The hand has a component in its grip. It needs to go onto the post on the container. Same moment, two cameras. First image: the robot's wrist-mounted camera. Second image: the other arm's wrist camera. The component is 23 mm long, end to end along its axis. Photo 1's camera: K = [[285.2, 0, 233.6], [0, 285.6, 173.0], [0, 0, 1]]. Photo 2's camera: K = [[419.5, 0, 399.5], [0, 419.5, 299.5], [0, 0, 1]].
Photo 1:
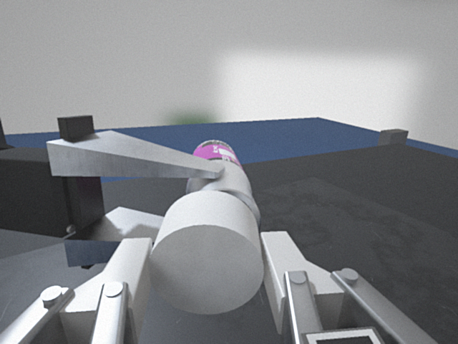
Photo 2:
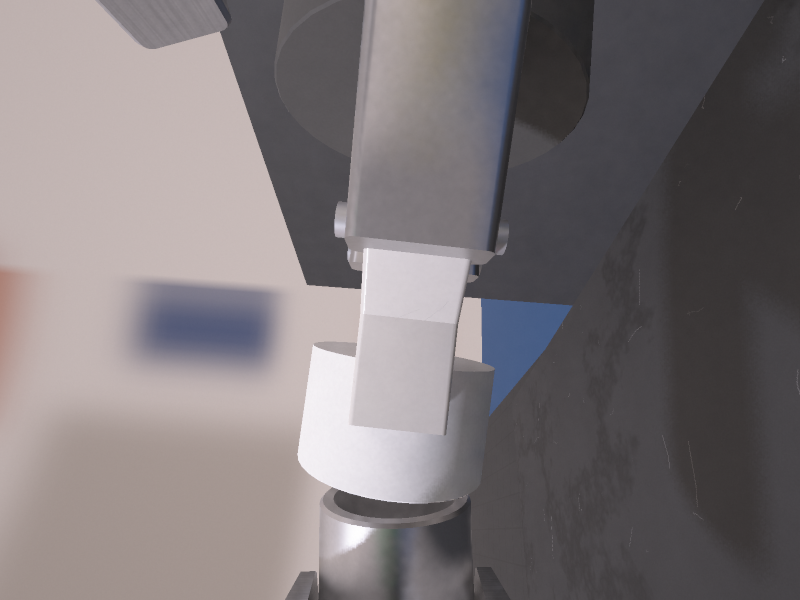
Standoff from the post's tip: 8.6 mm

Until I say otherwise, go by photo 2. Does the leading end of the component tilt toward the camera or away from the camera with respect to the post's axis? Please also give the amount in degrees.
Away, 5°

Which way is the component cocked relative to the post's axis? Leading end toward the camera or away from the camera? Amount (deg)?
Away, 5°

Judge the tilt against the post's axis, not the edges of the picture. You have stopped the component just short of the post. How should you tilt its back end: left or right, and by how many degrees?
Left, 8°

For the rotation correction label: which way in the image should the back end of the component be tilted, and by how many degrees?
Left, 8°
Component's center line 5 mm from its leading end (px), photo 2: (392, 438)
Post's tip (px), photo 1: (223, 224)
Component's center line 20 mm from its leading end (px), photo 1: (206, 267)
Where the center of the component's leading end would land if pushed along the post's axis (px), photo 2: (390, 504)

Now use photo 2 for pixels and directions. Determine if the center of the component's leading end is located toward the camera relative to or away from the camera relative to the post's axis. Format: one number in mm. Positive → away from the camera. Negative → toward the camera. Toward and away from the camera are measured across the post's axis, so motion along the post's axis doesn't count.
-6.1
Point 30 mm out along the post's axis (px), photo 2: (393, 359)
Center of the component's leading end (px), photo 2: (389, 461)
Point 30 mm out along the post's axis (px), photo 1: (229, 263)
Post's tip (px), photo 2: (395, 494)
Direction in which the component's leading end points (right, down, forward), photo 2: [-0.13, 0.99, -0.04]
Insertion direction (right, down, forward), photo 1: [-0.10, -0.27, 0.96]
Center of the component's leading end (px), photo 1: (210, 232)
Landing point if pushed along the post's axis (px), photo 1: (209, 223)

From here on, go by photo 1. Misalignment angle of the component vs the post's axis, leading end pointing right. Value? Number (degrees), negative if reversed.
6

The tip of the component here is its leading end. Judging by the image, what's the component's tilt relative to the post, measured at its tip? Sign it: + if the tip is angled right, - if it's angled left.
6°
